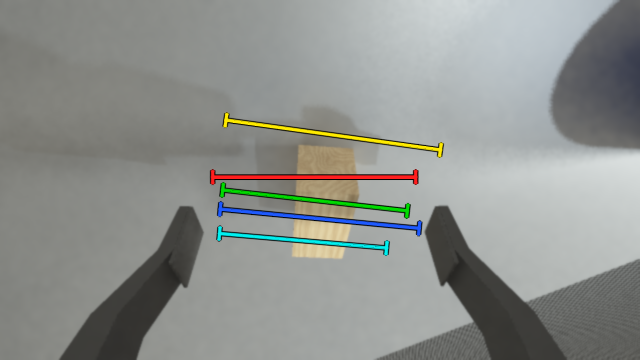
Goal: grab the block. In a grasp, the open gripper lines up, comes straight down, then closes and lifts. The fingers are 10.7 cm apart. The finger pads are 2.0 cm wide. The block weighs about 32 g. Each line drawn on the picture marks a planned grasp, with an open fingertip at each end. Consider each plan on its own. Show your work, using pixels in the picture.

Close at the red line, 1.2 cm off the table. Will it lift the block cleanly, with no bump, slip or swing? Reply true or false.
Open fingertips: [212, 177] and [415, 176]
Way in: clear.
The fingers overlap it by 2.1 cm from their tips.
Width at the pads: 2.9 cm
Once gripped, the pads press on it head-on.
Weight: about 32 g
Center of mass: [321, 204], 1.7 cm horizontally from the middle of where it's gripped
The pads can hold that.
Answer: true

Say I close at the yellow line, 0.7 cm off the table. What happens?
Open fingertips: [225, 120] and [440, 149]
Way in: clear.
Between the pads: nothing. They close 0.2 cm to the side of it.
Answer: The fingers miss it, and close on air.
